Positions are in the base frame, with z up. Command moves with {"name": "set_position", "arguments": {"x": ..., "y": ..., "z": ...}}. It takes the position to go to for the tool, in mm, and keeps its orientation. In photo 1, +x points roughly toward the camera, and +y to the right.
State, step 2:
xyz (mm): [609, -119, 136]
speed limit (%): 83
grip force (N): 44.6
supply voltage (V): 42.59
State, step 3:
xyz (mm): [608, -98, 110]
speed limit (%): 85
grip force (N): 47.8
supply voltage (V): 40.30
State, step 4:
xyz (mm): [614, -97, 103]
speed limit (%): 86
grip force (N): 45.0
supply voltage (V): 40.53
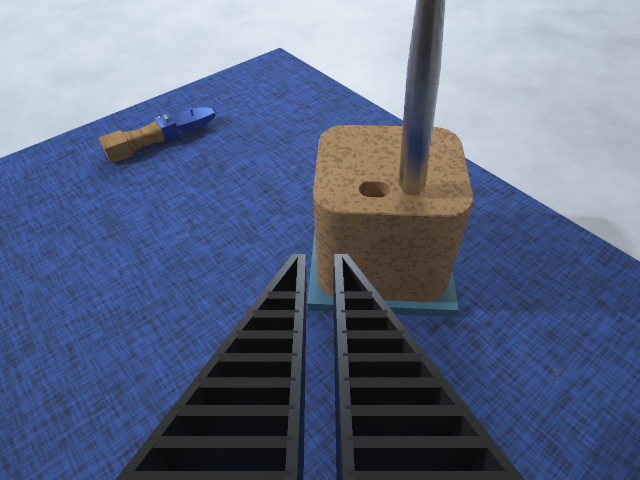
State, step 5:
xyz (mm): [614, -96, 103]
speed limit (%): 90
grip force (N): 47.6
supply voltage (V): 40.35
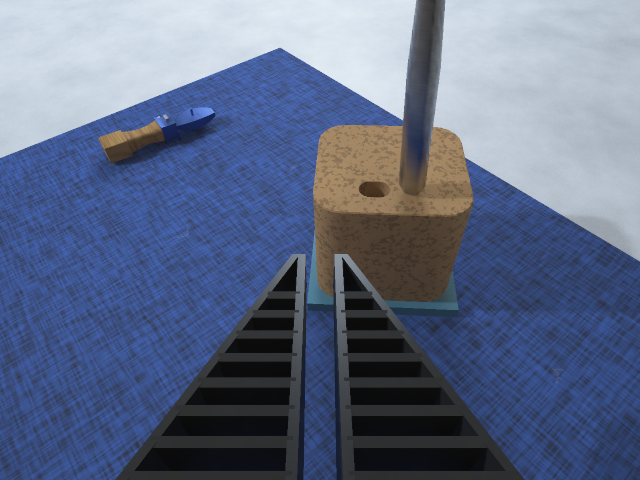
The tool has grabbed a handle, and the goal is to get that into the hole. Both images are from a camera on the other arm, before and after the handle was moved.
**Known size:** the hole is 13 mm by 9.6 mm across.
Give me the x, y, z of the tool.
[614, -96, 103]

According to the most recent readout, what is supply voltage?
40.35 V
